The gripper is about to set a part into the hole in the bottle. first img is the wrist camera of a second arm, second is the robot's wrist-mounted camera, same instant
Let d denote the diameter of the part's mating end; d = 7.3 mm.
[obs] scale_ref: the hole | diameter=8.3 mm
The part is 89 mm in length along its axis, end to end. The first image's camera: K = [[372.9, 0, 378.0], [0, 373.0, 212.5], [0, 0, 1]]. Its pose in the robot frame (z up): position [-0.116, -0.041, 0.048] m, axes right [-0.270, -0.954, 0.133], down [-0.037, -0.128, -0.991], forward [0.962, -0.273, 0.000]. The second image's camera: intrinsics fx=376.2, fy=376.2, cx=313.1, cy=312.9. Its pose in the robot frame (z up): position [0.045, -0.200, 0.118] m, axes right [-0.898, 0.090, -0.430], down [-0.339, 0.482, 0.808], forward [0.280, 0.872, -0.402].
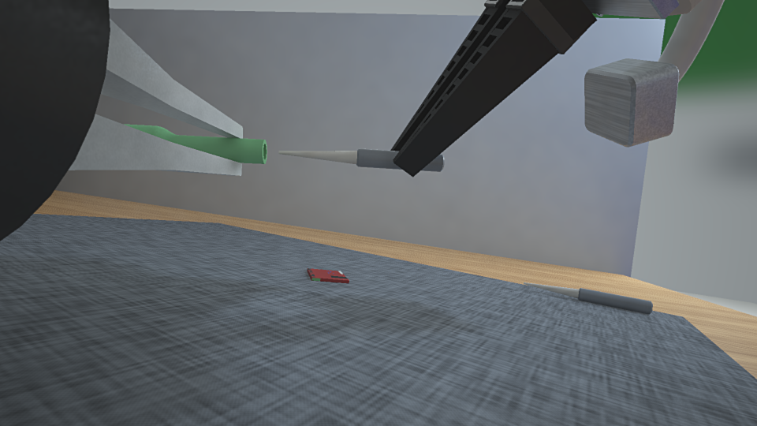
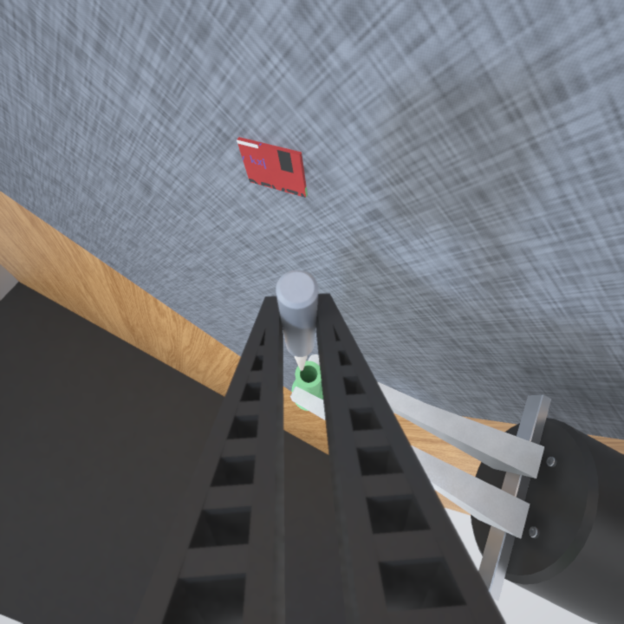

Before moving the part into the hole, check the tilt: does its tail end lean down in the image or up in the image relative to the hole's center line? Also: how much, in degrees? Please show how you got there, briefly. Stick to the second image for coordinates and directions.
Tip at (301, 369)
50 mm back along its center line: (299, 336)
If it were straight, that would be at (298, 338)
The difference has a component of 2.3 px up in the image
At about 2.96 px/mm, that's 2.3 / 2.96 = 0.8 mm
Its tail end leans asin(0.8 / 50) = 1° that way, so its tip points down in the image
Answer: up, 1 deg

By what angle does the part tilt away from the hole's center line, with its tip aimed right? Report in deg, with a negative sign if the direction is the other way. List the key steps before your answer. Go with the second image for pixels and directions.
Tip at (301, 369)
50 mm back along its center line: (299, 336)
If it were straight, that would be at (298, 338)
The difference has a component of 1.2 px right
At about 3.07 px/mm, that's 1.2 / 3.07 = 0.4 mm
Its tail end leans asin(0.4 / 50) = 0° that way
Answer: 0

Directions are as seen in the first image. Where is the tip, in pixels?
(278, 152)

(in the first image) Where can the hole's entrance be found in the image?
(264, 151)

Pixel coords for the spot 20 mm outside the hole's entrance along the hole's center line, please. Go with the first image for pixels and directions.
(304, 153)

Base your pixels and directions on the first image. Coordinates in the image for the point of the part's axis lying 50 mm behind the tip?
(373, 158)

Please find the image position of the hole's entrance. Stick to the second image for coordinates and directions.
(308, 374)

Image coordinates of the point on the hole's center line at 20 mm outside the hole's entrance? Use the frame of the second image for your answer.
(308, 365)

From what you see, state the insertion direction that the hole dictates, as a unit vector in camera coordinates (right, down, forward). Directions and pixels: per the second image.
[-0.01, 0.34, 0.94]

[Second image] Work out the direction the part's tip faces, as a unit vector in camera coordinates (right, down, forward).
[-0.02, 0.35, 0.94]

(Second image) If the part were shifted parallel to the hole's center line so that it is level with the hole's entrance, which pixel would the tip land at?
(301, 371)

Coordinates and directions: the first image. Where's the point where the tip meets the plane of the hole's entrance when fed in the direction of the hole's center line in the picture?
(266, 151)
